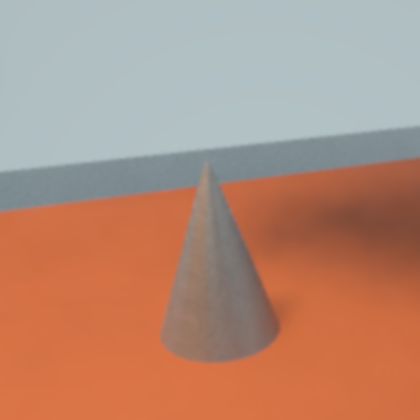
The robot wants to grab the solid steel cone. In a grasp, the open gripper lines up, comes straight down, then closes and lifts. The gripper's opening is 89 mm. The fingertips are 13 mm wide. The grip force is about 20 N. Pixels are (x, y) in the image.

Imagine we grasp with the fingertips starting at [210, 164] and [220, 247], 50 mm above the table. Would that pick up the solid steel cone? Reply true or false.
true
